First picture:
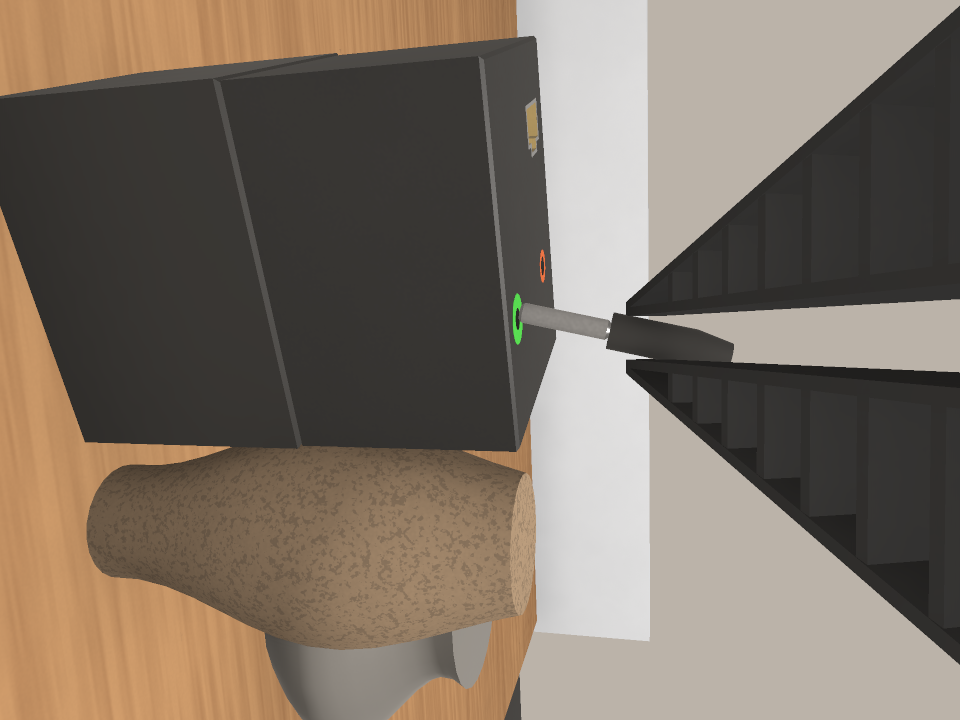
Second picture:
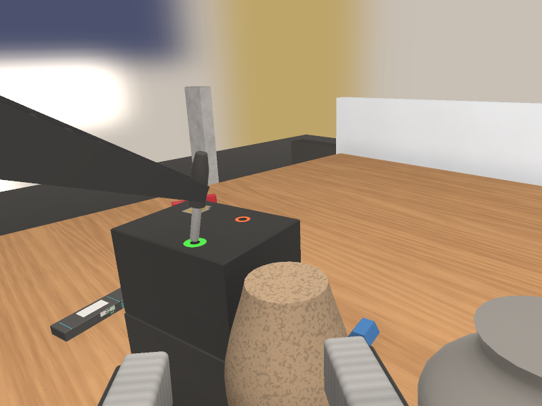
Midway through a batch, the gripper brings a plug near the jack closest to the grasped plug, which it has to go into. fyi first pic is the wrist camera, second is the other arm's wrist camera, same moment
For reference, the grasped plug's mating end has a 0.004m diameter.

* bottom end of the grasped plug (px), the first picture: (520, 312)
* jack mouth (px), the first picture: (517, 319)
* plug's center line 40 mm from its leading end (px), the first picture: (723, 354)
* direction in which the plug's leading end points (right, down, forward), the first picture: [-0.97, -0.21, 0.13]
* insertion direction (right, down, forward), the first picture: [-0.97, 0.00, 0.24]
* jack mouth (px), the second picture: (195, 242)
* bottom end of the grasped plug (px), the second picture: (194, 240)
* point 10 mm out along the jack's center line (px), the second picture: (192, 221)
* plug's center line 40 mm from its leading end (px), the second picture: (201, 156)
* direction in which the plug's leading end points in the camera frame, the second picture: [-0.15, 0.89, 0.43]
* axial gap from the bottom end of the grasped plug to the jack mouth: 0.5 mm
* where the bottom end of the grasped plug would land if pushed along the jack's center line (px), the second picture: (194, 241)
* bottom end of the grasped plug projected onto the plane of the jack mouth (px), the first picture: (517, 312)
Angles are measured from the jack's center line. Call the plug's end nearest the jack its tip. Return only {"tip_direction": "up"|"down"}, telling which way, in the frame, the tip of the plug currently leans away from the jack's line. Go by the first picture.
{"tip_direction": "up"}
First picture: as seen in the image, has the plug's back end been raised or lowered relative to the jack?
it's been lowered.
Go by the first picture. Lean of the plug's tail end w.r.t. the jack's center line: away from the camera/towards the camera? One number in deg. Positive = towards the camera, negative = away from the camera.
-5
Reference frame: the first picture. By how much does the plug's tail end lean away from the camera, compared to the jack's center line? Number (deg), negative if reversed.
5
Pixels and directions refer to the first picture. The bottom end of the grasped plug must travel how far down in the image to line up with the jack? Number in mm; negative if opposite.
1.4
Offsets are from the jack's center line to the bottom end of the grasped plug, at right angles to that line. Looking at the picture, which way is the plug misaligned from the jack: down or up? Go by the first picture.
Up
